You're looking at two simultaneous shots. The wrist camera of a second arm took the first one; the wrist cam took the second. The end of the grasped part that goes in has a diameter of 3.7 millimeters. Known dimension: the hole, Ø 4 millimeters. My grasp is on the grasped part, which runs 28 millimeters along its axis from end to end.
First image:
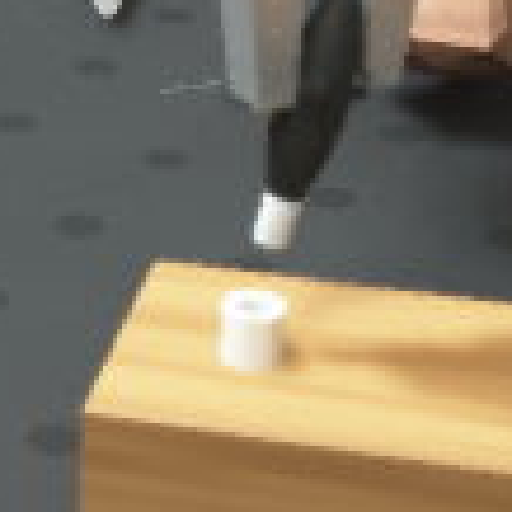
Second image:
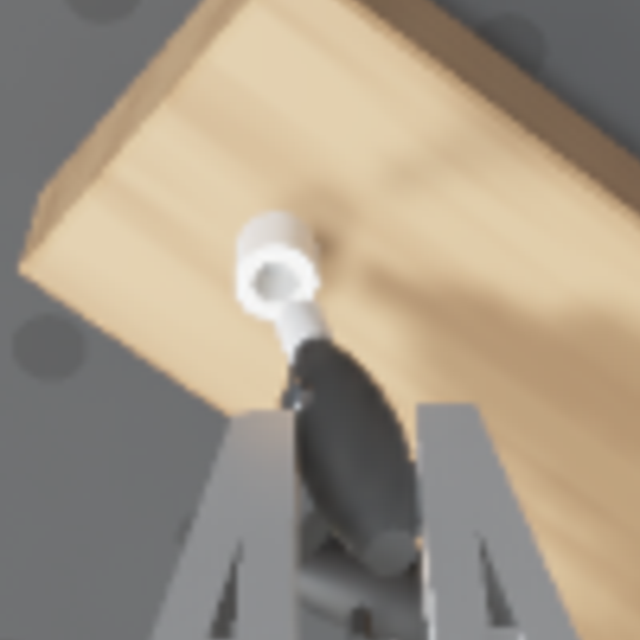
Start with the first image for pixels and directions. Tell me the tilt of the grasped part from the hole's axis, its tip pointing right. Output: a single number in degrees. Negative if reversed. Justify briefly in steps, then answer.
Tip at [270, 241]
20 mm back along its center line: [322, 68]
If it were straight, that would be at [280, 67]
The difference has a component of 41.7 px right
At about 9.91 px/mm, that's 41.7 / 9.91 = 4.2 mm
Its rear end leans asin(4.2 / 20) = 12° that way, so its tip points left
So: -12
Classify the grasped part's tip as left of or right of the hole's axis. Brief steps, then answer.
Tip at [270, 241], hole at [253, 305]
Gap along the axis ≈ 7.0 mm
Pushed straight in, it lands at [266, 299]
Its miss has a component of 12.6 px right
Scale that way ≈ 9.45 px/mm
Offset = 12.6 / 9.45 = 1.3 mm
So: right
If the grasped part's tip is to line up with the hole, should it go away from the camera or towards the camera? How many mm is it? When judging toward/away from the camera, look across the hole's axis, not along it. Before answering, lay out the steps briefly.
The first image: tip at [270, 241], hole at [253, 305]
The second image: tip at [299, 318], hole at [275, 283]
Let g be the gap along the axis, d the offset away from the first image's camera, and s the offset to the right in the first image
s ≈ 1.3 mm
In the first image it looks 6.9 mm out along the axis: 0.89 g + 0.46 d = 6.9
In the second image it looks 2.6 mm out along the axis: 0.47 g - 0.78 d + 0.42 s = 2.6
Solving: g = 6.9 mm, d = 1.6 mm
So: towards, 1.6 mm
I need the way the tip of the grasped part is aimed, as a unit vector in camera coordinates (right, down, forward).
[-0.18, 0.88, 0.43]
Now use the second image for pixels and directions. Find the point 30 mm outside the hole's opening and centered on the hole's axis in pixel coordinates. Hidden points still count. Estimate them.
[267, 501]
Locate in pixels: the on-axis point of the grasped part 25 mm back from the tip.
[378, 519]
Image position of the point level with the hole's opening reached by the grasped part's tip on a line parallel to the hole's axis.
[300, 274]
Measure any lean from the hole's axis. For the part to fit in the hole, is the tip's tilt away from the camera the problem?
No
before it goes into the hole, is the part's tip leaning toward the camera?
yes
